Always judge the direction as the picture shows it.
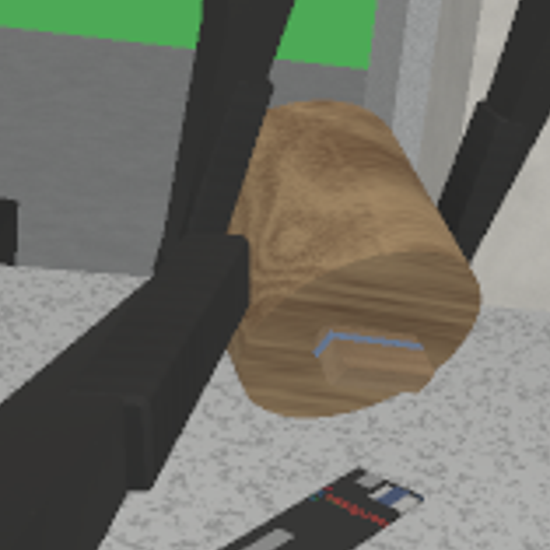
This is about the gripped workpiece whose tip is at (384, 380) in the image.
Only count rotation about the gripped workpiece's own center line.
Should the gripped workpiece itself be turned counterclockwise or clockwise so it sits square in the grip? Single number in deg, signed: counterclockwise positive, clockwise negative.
8
